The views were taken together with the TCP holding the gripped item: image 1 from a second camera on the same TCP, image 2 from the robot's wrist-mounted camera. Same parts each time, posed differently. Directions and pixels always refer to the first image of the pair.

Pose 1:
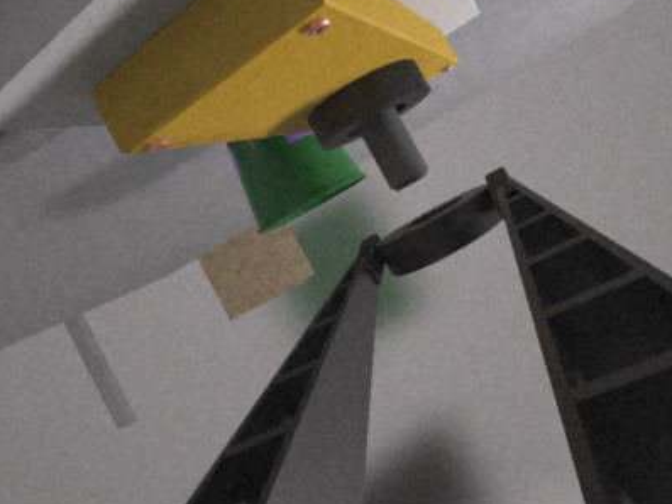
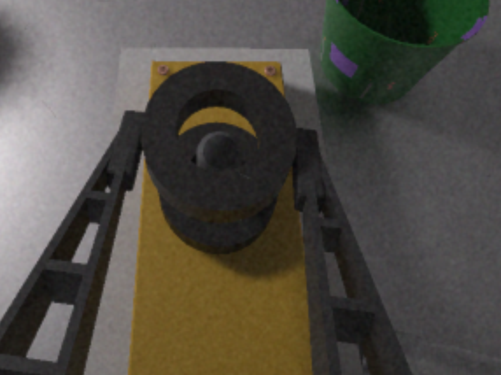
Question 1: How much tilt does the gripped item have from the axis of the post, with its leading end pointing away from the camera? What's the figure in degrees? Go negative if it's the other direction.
0
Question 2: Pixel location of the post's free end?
[412, 183]
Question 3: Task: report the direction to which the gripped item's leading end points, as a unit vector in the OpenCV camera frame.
[-0.48, -0.87, 0.05]

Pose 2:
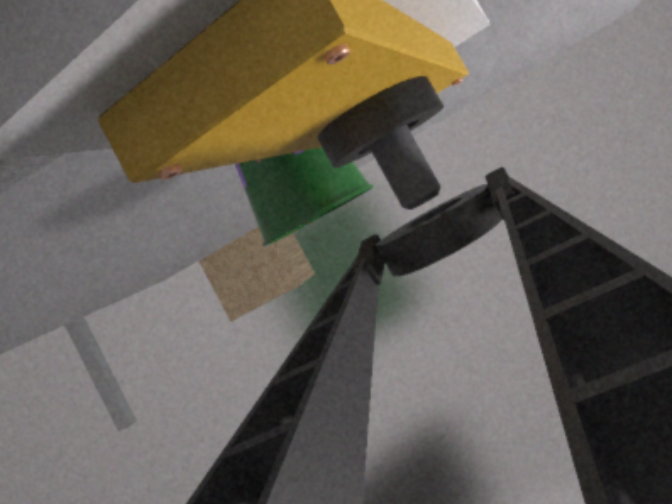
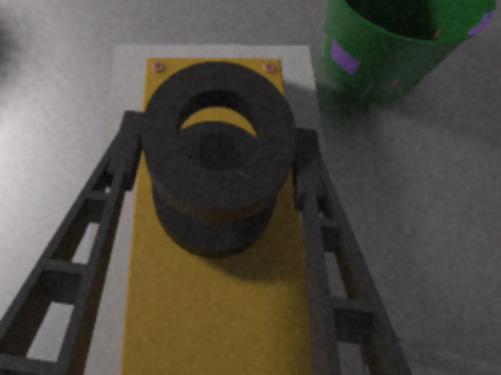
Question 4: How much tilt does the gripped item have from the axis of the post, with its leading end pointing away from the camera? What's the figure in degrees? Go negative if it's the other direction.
0
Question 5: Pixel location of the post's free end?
[424, 202]
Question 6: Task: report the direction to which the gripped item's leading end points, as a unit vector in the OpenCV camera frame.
[-0.48, -0.87, 0.05]

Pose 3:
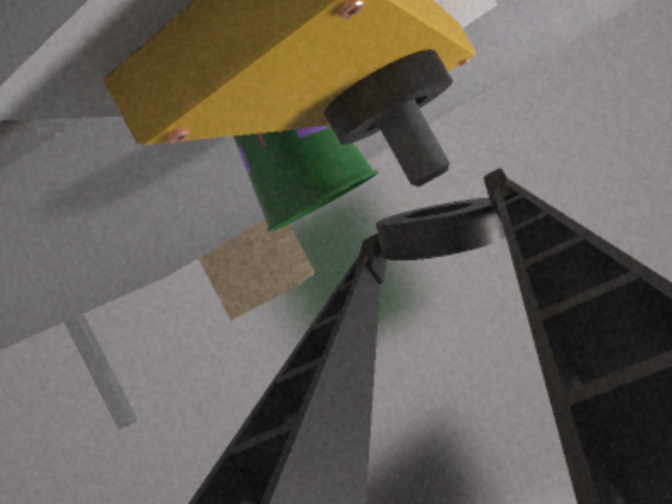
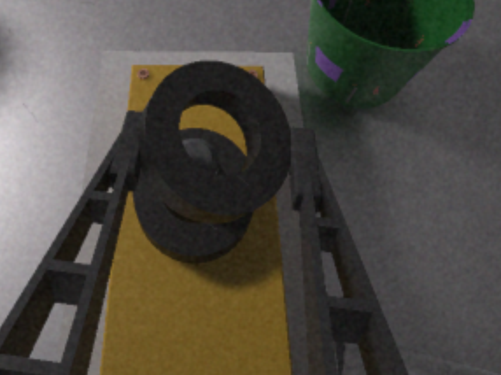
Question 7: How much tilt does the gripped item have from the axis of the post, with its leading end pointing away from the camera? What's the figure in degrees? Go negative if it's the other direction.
-1
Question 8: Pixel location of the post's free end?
[433, 179]
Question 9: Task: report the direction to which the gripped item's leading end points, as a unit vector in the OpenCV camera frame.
[-0.20, -0.98, 0.01]

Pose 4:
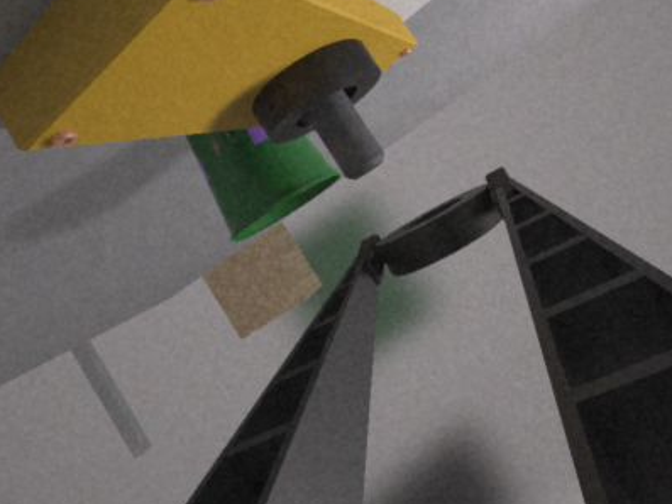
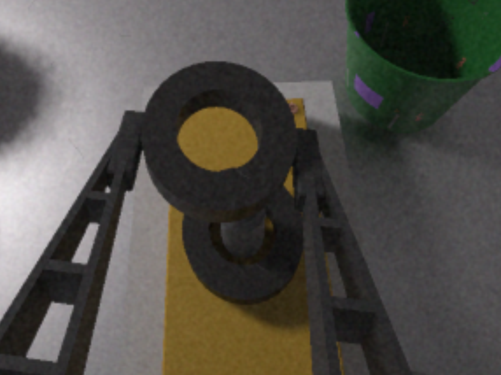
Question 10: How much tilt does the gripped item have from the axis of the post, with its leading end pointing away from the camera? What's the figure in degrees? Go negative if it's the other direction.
-1
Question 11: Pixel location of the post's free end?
[368, 170]
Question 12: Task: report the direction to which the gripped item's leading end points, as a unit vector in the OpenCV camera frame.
[-0.48, -0.87, 0.05]
